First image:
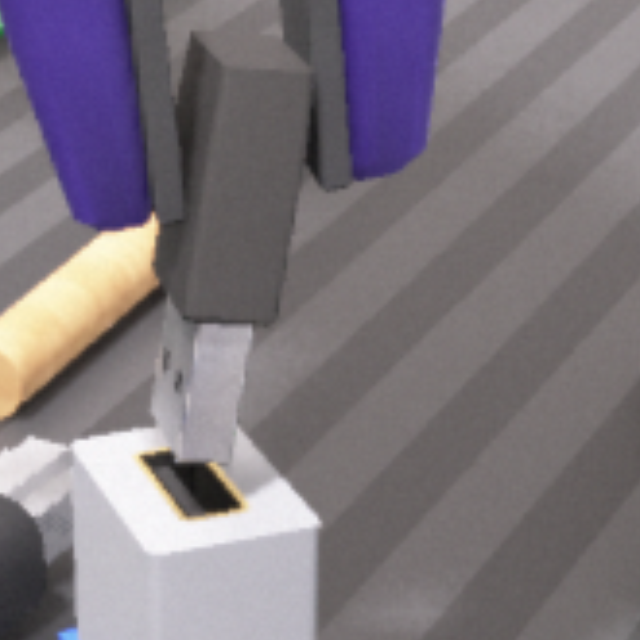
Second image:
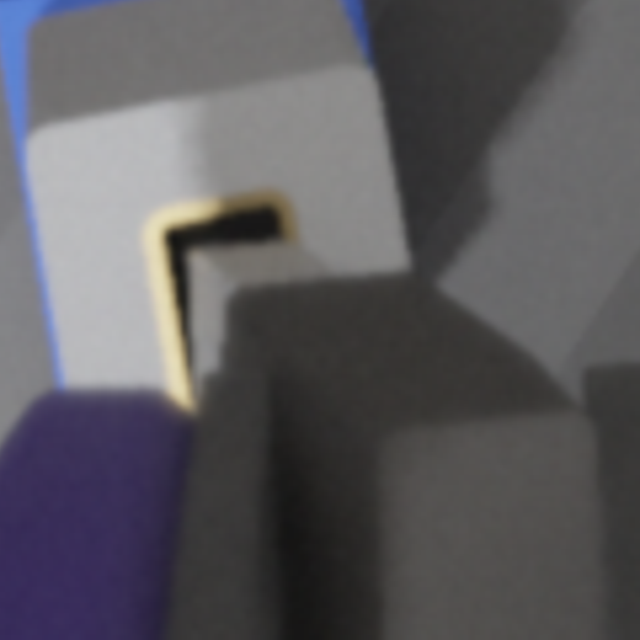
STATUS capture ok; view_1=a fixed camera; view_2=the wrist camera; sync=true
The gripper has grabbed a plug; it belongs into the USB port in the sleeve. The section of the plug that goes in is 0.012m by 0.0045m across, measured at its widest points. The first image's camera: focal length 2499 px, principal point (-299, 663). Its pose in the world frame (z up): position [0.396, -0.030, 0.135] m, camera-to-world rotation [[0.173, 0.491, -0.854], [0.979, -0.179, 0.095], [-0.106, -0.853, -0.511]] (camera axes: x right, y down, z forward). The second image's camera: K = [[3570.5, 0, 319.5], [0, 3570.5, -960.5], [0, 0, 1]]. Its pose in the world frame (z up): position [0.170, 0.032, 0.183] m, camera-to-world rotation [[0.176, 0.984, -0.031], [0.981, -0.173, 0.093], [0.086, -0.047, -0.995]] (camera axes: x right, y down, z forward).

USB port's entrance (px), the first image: (190, 481)
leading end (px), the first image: (189, 437)
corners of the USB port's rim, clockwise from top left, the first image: (137, 455), (193, 445), (245, 509), (186, 519)
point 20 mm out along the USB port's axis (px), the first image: (188, 258)
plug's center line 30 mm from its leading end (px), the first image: (247, 76)
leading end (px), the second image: (250, 403)
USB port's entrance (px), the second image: (245, 366)
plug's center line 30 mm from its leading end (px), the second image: (476, 628)
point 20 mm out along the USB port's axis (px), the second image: (283, 552)
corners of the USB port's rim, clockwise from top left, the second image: (157, 225), (278, 200), (333, 508), (211, 534)
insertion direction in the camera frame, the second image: [-0.09, 0.05, 1.00]
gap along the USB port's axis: 4.2 mm
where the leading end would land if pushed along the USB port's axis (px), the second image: (243, 368)
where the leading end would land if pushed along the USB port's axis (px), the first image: (189, 482)

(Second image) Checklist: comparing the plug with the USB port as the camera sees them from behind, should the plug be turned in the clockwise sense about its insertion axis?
No

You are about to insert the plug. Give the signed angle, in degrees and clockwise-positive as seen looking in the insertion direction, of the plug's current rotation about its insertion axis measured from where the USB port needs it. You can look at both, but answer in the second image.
+9°

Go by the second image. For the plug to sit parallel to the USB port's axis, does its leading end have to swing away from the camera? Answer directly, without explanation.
no

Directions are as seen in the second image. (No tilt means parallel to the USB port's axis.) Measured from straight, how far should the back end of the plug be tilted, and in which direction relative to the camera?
3°, away from the camera

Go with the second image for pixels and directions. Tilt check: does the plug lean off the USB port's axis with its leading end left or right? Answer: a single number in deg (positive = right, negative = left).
-11

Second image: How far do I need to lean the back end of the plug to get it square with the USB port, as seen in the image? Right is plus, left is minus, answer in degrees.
-11°

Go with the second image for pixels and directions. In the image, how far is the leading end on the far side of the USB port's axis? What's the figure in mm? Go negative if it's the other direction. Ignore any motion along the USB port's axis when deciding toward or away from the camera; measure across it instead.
0.1

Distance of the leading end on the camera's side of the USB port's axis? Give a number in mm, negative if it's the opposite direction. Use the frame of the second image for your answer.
-0.1

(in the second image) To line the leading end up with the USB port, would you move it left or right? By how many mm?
right, 0.1 mm

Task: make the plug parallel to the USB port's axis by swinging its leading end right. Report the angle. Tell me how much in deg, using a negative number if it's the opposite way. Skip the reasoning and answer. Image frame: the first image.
9

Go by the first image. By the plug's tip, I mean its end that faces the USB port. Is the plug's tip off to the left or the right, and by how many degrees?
The left, 9°
